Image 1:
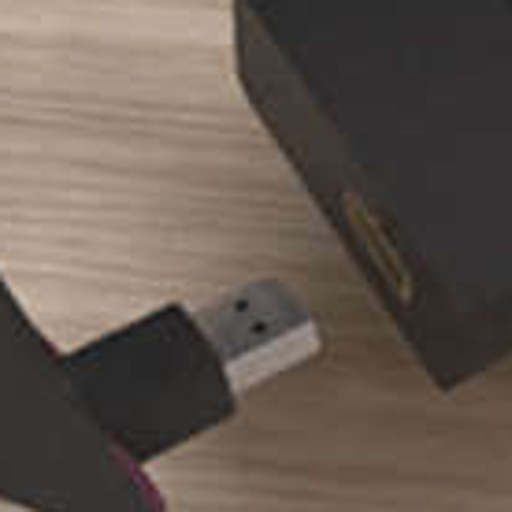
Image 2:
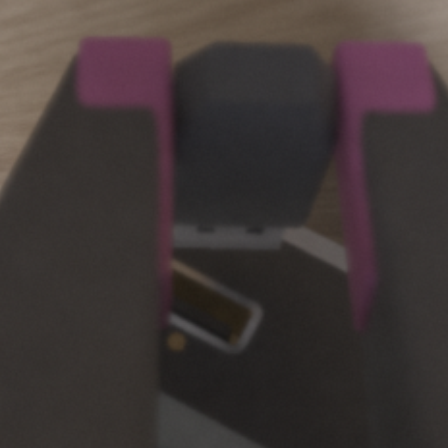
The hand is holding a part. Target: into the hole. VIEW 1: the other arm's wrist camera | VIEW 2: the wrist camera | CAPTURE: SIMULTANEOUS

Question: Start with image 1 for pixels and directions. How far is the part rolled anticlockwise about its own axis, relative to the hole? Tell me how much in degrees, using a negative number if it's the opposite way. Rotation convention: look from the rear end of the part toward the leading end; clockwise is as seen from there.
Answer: 28
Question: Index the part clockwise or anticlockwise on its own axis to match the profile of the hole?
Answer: Clockwise
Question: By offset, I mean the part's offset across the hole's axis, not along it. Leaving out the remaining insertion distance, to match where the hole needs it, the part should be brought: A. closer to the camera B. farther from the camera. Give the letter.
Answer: A
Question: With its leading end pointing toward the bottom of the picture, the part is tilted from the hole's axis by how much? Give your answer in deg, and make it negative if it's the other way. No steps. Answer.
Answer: 1
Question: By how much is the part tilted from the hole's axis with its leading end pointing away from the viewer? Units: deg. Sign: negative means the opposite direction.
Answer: 0
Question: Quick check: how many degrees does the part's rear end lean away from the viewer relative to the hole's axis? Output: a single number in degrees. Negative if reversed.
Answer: 0
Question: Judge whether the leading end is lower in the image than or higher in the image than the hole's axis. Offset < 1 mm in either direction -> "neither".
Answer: Lower
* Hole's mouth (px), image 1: (378, 245)
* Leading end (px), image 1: (296, 310)
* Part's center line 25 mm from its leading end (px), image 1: (106, 406)
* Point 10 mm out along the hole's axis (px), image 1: (306, 283)
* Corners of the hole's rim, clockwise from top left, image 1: (351, 195), (406, 276), (404, 295), (350, 215)
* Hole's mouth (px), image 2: (198, 304)
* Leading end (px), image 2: (225, 230)
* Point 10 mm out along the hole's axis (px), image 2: (202, 275)
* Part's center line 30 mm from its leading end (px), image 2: (253, 110)
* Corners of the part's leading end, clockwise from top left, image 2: (172, 210), (278, 212), (279, 250), (172, 247)
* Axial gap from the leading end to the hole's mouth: 11.3 mm
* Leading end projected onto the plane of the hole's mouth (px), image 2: (219, 265)
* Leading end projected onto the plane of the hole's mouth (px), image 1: (376, 267)
